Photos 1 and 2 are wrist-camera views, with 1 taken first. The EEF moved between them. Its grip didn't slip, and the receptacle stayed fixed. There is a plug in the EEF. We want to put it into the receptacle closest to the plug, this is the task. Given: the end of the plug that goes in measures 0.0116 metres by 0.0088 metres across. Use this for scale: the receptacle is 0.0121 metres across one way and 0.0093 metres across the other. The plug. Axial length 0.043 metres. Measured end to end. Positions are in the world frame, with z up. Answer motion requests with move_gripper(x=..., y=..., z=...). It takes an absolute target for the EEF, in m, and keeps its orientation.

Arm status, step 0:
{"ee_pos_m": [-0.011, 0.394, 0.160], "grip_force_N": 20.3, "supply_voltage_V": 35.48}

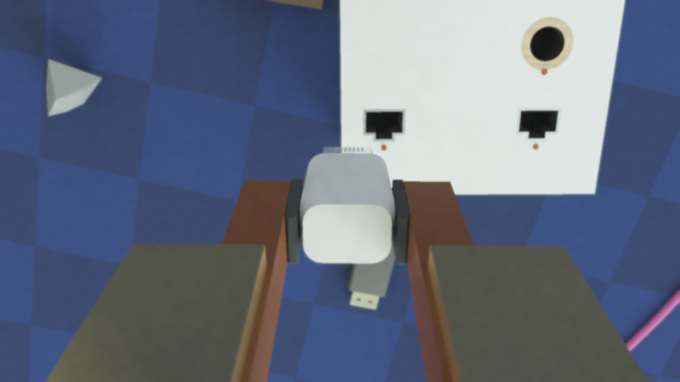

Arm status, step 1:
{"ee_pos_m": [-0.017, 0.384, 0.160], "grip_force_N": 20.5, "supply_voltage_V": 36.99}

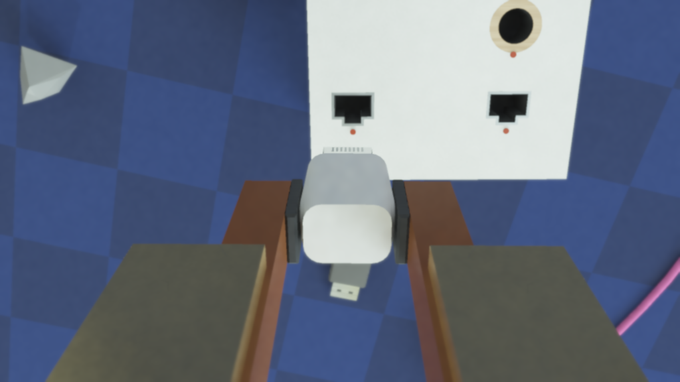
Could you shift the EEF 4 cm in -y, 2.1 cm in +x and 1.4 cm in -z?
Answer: move_gripper(x=0.004, y=0.344, z=0.146)
